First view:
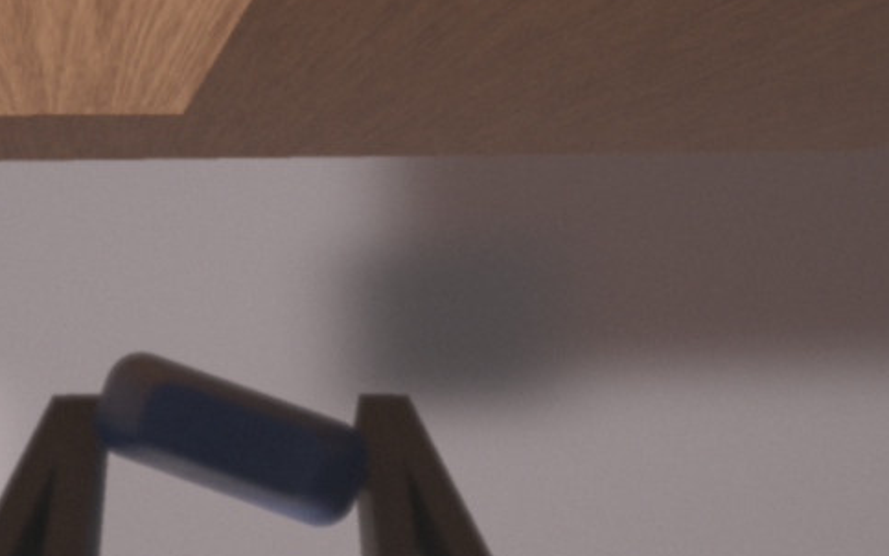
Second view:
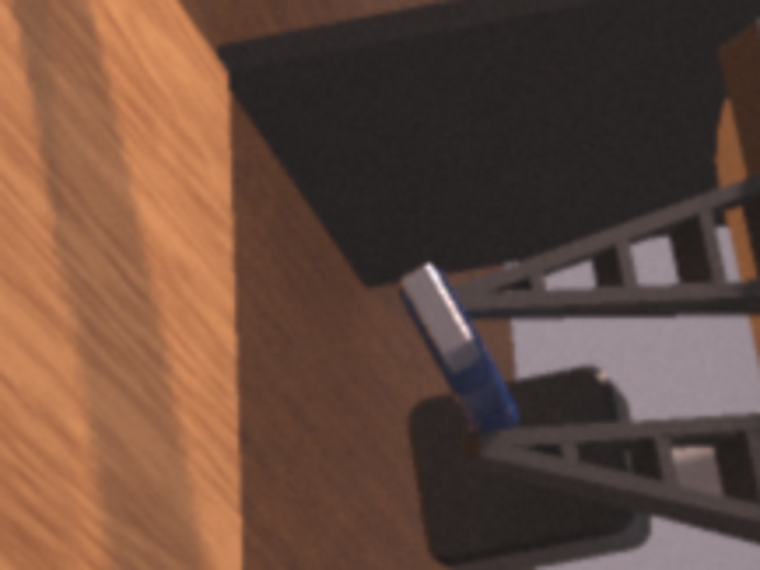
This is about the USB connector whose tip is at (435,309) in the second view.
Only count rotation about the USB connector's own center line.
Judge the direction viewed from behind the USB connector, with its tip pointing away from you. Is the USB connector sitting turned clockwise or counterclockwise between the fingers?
Clockwise
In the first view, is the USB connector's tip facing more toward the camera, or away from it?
Away
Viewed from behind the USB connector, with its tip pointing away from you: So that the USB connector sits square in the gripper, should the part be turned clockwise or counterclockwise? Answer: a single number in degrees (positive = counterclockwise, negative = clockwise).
19.7
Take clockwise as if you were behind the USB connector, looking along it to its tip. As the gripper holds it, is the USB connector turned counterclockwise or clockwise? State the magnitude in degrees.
Clockwise, 19.7°
